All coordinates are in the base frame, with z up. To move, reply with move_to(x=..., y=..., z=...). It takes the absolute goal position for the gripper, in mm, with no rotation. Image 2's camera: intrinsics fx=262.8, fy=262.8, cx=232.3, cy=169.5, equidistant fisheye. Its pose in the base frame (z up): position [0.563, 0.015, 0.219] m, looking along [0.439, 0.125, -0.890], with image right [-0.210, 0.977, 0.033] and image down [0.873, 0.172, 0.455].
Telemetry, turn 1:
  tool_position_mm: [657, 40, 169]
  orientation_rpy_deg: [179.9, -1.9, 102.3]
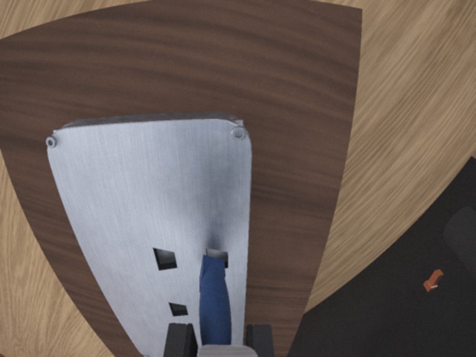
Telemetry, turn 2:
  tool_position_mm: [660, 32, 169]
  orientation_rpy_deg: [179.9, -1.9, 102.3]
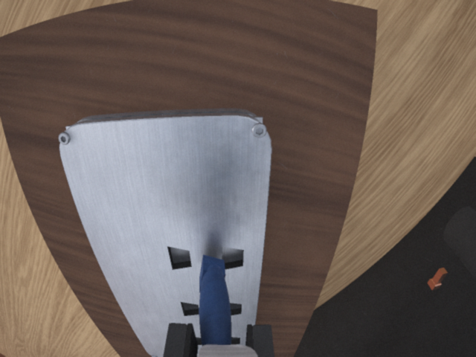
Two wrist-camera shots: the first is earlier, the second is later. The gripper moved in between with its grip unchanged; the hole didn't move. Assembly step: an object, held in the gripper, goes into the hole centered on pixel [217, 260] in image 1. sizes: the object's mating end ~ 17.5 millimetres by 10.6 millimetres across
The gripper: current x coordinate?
660 mm
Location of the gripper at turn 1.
[657, 40, 169]
